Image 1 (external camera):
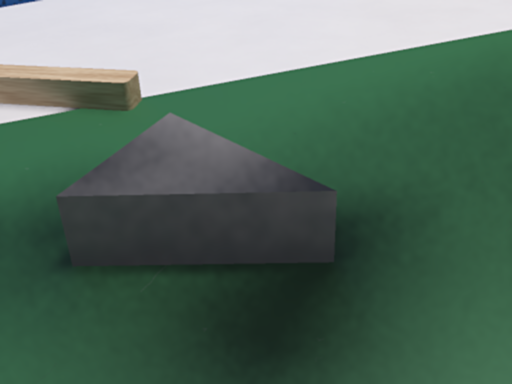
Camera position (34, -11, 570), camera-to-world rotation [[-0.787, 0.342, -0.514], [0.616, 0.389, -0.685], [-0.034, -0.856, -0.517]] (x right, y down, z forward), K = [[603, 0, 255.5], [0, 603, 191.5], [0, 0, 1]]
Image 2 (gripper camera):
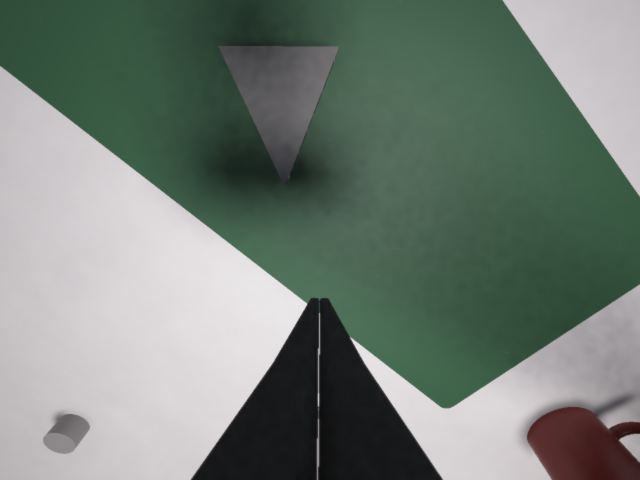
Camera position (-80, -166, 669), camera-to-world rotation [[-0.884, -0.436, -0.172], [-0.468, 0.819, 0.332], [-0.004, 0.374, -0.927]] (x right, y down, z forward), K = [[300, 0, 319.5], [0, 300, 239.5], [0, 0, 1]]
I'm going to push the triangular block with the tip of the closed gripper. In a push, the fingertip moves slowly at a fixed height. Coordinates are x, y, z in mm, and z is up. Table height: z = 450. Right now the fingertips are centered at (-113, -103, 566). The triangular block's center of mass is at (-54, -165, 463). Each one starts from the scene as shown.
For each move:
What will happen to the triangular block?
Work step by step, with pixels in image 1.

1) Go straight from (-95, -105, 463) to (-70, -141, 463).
Center of mass: (189, 196)
Path: (409, 228) to (270, 209)
The line of the push goes through the center of mass.
The fingertip meets that side 60° from head-on, so it slides along it, and the force ends up left of the center of mass.
That turns it clockwise.
Answer: It slides, and turns clockwise by about 20° (seen from above).

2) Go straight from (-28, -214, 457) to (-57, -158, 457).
Center of mass: (189, 196)
Path: (64, 183) to (210, 216)
The line of the push goes through the center of mass.
That leaves almost no lever to turn it.
Answer: It slides along with almost no turn.

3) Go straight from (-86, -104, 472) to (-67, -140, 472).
Center of mass: (189, 196)
Path: (391, 215) to (263, 190)
The line of the push goes through the center of mass.
That leaves almost no lever to turn it.
Answer: It slides along with almost no turn.

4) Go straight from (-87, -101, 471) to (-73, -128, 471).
Center of mass: (189, 196)
Path: (404, 221) to (305, 201)
The line of the push goes through the center of mass.
That leaves almost no lever to turn it.
Answer: It slides along with almost no turn.

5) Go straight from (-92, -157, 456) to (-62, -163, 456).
Center of mass: (189, 196)
Path: (289, 186) to (213, 207)
The line of the push goes through the center of mass.
That leaves almost no lever to turn it.
Answer: It slides along with almost no turn.
